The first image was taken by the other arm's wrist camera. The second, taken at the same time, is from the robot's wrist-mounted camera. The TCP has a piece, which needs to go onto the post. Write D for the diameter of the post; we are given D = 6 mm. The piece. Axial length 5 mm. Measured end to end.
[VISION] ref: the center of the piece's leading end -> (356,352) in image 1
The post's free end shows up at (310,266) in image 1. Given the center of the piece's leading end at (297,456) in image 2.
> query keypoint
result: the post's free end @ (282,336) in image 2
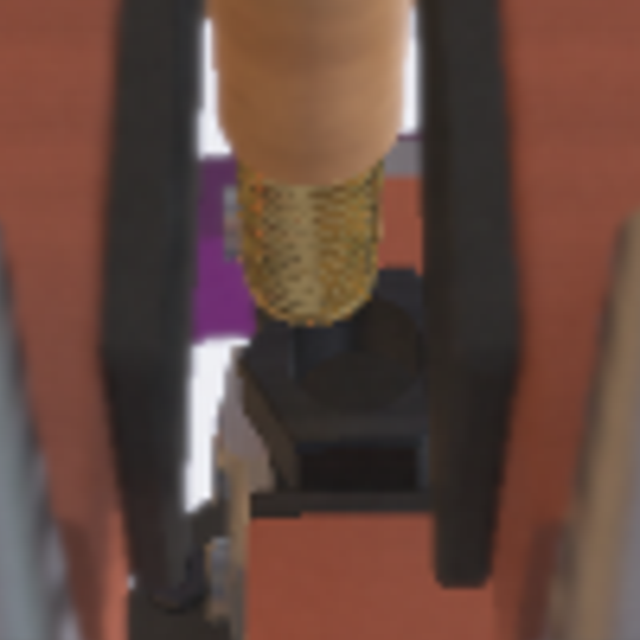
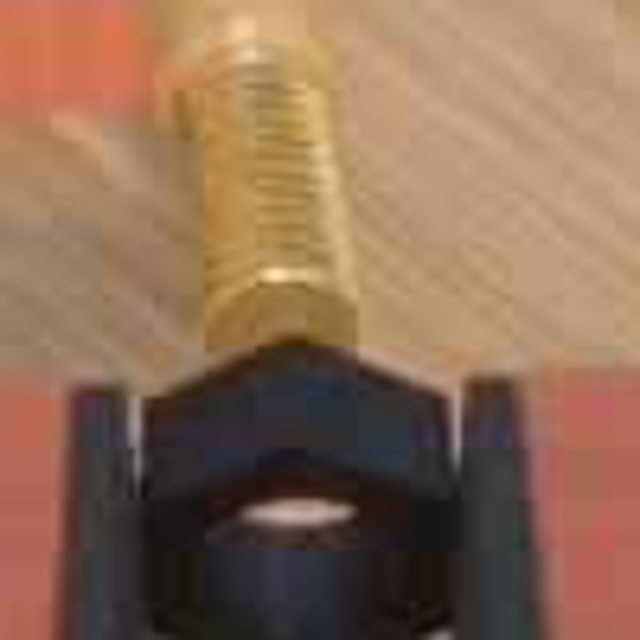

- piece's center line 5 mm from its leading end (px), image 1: (359,407)
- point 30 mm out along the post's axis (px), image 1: (310,534)
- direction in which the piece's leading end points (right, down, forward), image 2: [-0.02, -0.77, 0.63]
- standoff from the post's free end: 7.7 mm
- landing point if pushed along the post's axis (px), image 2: (273,291)
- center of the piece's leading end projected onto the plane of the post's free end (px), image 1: (359,271)

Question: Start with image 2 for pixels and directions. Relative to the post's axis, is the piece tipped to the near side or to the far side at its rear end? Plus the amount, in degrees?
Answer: near side, 3°

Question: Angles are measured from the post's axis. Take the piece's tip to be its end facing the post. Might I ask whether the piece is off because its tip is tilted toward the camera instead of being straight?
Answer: No

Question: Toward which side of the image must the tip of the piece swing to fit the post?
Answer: Left

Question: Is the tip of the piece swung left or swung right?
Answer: It's swung right.

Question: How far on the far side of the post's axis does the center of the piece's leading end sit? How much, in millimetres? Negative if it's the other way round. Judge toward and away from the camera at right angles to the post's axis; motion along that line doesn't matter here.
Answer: -2.1

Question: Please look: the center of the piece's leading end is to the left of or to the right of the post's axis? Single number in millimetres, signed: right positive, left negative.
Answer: -0.1

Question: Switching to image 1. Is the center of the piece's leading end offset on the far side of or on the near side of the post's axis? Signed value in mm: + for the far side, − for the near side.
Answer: -0.2
